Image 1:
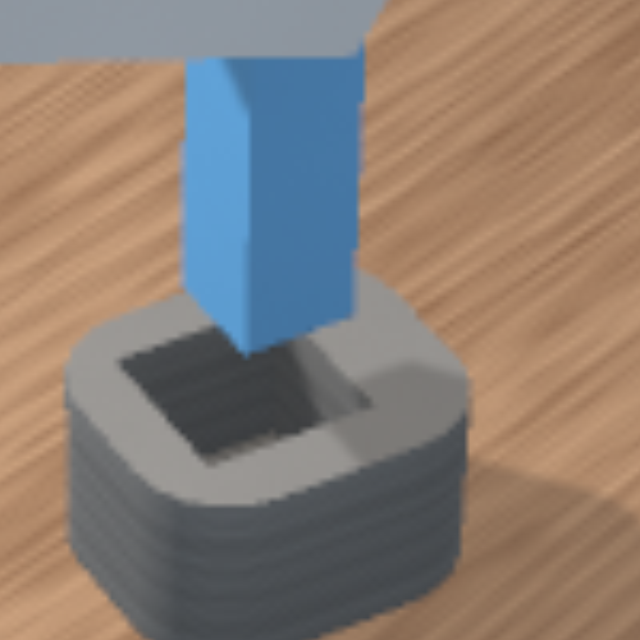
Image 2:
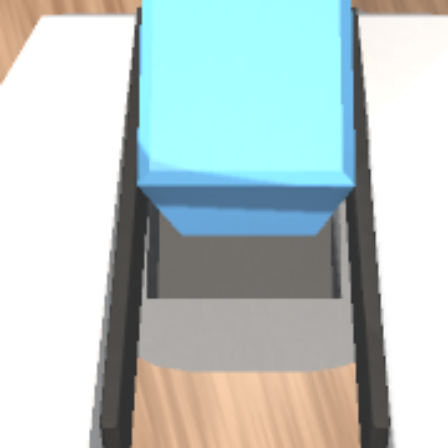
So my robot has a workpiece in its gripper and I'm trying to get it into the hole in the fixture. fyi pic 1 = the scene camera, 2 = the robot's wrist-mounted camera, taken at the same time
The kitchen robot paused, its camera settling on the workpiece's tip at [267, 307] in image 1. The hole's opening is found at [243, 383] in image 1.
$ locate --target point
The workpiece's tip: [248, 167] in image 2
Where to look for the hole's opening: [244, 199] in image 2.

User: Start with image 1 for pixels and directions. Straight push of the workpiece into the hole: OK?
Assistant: Yes. It's lined up and straight, so slide it straight in.
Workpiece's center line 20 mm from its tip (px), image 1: [271, 161]
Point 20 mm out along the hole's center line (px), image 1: [247, 242]
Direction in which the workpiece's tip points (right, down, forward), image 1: [0.02, 0.68, 0.73]
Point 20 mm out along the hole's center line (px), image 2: [242, 183]
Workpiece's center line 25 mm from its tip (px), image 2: [248, 138]
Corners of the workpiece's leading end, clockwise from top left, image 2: [191, 108], [306, 108], [307, 227], [189, 227]
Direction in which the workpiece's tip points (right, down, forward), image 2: [0.00, 0.29, 0.96]
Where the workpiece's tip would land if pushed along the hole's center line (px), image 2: [249, 176]
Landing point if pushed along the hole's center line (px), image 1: [265, 378]
